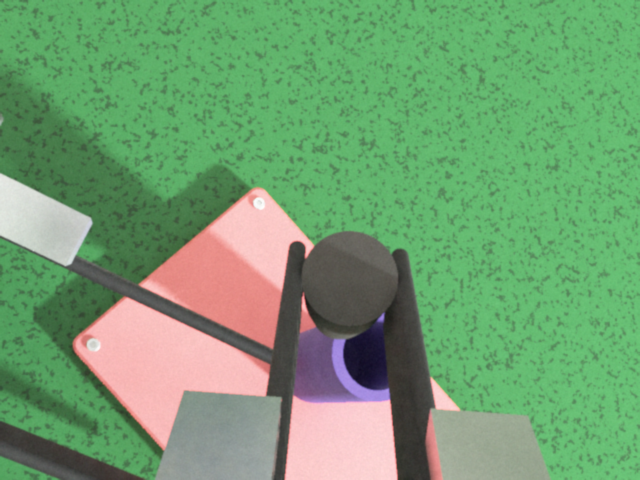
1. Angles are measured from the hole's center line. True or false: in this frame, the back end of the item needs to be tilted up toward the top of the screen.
False

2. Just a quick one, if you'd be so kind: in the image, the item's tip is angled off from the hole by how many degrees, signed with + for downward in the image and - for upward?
+6°

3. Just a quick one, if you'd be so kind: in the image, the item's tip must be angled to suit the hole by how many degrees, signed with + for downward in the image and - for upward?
-6°

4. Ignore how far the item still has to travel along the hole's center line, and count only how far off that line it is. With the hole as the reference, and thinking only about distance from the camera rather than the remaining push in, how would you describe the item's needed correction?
Further from the camera

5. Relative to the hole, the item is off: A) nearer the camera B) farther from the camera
A

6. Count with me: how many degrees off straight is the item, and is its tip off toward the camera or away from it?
13 degrees, away from the camera.

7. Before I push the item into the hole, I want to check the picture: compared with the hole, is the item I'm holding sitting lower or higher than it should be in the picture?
higher

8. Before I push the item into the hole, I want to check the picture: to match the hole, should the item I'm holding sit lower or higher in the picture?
lower

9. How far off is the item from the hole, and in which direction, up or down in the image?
14 mm up
